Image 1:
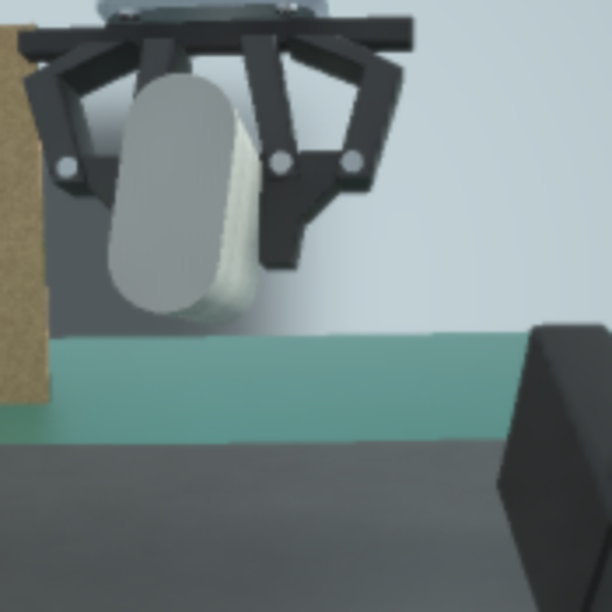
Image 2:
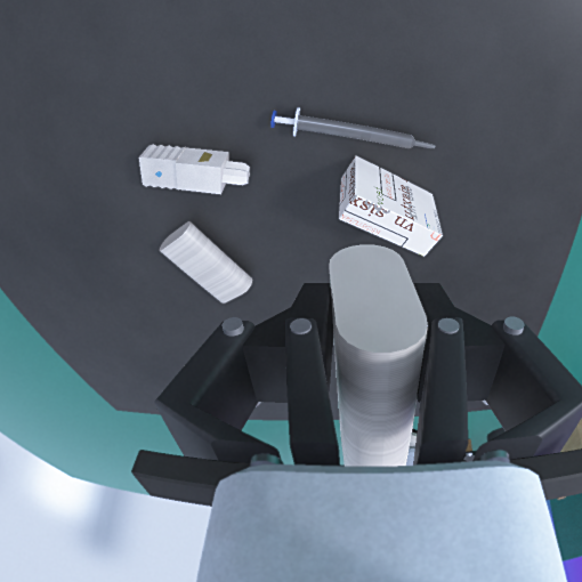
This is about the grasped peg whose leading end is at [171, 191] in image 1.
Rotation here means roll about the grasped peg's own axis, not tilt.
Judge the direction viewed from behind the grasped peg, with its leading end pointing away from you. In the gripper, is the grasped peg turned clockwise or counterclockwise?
Counterclockwise
